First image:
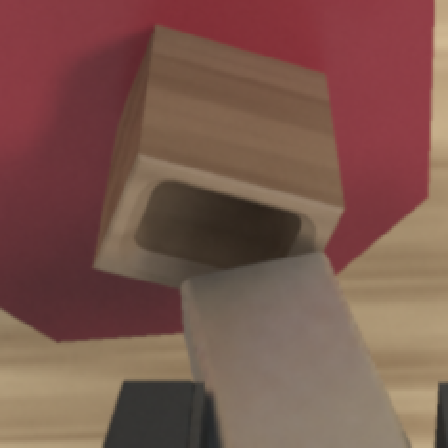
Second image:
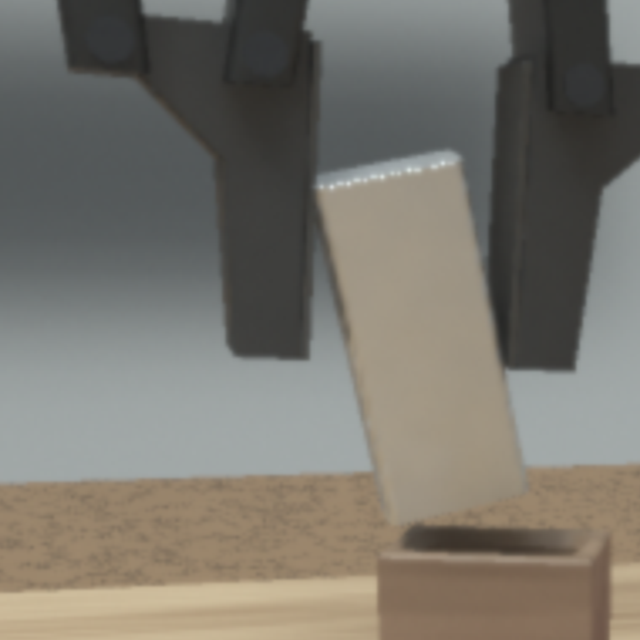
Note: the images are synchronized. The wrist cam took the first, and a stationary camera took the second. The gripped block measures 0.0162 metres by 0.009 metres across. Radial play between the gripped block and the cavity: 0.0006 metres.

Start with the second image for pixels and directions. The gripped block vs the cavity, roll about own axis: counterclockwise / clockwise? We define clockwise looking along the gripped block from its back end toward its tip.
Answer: counterclockwise
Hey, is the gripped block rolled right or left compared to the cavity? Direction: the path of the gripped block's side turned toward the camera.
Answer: right
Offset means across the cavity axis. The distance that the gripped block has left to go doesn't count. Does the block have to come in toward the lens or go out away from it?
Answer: in
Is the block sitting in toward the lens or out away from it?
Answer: out
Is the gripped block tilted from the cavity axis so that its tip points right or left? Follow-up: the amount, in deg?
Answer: right, 11°
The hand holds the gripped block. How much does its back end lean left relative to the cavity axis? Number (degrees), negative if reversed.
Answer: +11
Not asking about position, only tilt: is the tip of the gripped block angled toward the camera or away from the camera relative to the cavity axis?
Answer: away
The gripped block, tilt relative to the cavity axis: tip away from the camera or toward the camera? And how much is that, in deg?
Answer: away, 7°
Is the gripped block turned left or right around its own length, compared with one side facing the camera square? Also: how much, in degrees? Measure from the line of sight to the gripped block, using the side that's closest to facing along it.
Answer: right, 7°
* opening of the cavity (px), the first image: (218, 241)
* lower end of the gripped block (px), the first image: (256, 298)
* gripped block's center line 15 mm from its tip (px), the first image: (291, 405)
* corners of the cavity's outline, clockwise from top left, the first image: (157, 186), (307, 225), (275, 292), (128, 256)
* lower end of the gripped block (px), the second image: (455, 499)
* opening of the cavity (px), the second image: (498, 541)
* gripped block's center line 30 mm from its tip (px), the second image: (400, 245)
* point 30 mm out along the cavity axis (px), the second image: (496, 278)
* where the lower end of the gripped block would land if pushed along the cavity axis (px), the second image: (455, 535)
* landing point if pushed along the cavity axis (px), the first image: (255, 268)
